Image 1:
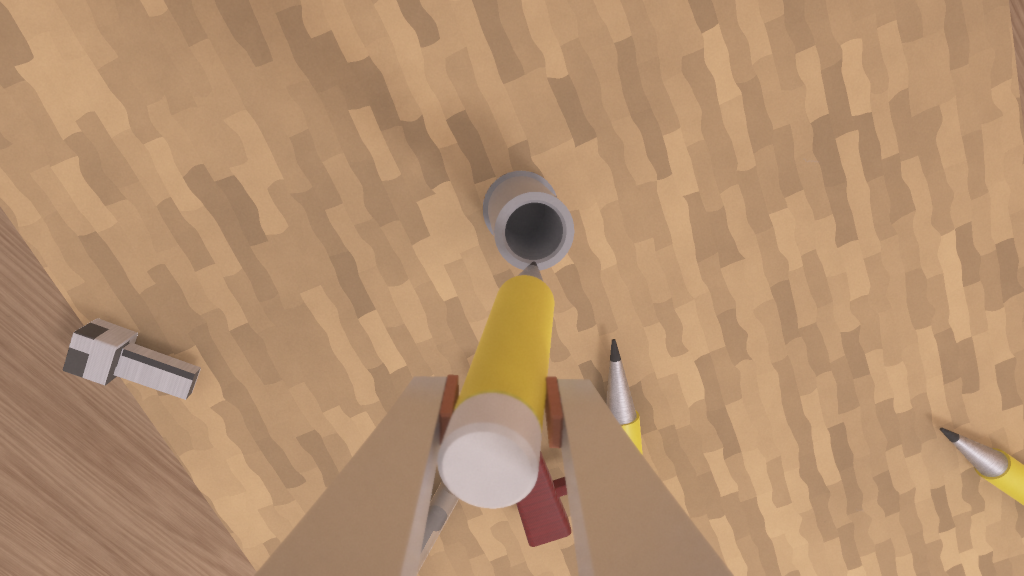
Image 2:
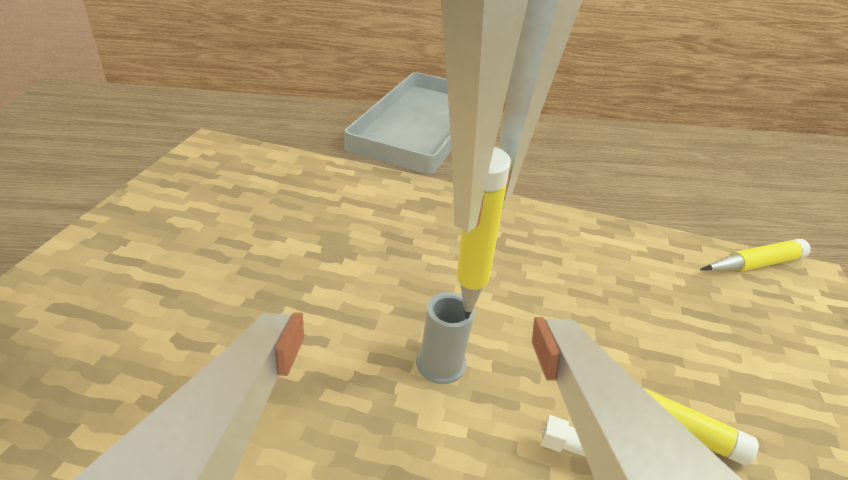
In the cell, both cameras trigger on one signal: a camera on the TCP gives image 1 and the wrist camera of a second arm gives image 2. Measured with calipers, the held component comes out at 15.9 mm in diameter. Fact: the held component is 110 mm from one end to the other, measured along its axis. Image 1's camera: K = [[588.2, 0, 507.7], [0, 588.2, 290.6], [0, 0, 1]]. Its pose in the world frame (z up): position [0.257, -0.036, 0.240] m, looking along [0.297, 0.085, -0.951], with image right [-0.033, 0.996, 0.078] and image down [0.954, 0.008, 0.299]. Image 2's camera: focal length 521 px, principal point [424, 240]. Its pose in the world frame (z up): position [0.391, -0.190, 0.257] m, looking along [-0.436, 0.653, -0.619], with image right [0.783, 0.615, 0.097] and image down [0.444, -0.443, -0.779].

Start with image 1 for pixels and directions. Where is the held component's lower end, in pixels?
[534, 263]

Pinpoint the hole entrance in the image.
[534, 232]

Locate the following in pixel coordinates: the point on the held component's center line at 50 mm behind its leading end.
[520, 321]

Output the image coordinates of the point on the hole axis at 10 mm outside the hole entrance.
[538, 238]

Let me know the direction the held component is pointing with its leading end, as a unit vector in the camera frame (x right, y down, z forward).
[0.11, -0.33, 0.94]

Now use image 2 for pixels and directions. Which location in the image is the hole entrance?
[451, 308]

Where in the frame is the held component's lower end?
[467, 318]

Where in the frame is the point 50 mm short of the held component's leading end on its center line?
[475, 258]

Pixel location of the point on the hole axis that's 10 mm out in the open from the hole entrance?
[453, 295]

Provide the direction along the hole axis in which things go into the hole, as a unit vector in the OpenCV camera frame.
[-0.10, 0.78, 0.62]

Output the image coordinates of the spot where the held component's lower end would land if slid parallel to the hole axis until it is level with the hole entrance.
[467, 318]

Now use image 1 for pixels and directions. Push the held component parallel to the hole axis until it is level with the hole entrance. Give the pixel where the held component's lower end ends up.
[533, 263]

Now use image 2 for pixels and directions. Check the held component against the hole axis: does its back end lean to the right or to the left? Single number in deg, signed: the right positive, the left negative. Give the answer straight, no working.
-2.5

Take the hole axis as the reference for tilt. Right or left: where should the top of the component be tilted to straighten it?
right

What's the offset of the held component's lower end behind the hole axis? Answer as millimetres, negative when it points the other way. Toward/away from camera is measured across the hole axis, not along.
-4.5

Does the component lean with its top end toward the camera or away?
toward

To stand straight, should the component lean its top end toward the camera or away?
away

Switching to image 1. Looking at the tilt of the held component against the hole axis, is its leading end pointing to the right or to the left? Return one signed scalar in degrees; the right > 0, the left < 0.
+10.7

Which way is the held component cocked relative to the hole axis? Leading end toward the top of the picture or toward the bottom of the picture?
Up

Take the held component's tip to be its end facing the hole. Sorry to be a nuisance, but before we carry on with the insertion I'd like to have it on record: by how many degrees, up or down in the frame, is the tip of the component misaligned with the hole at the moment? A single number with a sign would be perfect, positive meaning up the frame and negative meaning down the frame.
+2.2°
